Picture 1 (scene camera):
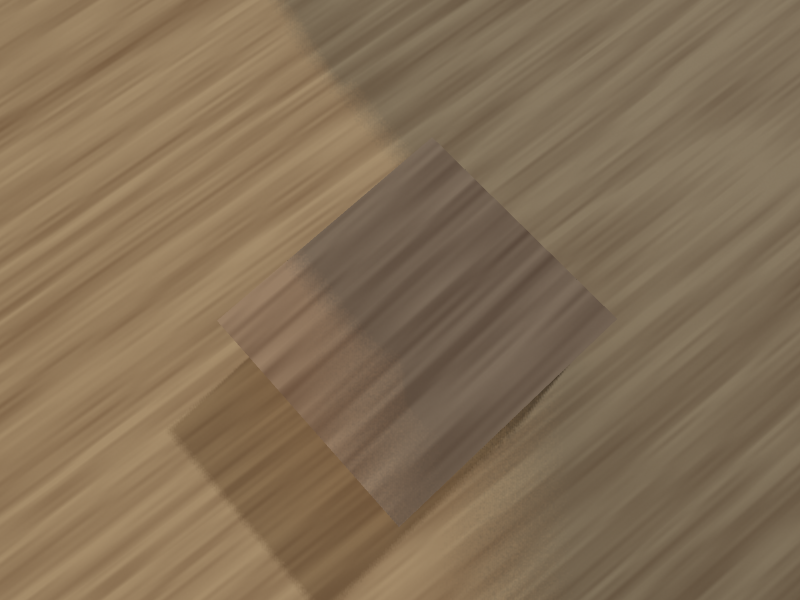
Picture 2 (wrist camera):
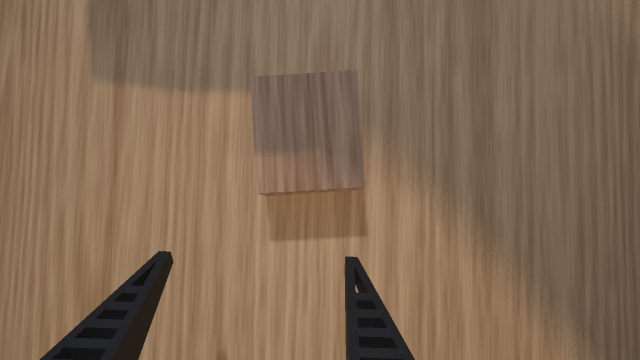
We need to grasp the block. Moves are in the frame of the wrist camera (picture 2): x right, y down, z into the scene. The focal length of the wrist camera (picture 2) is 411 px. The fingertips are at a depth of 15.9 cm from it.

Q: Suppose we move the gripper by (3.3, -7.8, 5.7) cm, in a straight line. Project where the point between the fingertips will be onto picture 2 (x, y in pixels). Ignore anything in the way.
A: (337, 89)

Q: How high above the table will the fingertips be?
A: 3.0 cm

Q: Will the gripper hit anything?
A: Yes

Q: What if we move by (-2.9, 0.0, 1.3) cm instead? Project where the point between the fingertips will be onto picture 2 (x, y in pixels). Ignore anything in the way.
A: (192, 253)
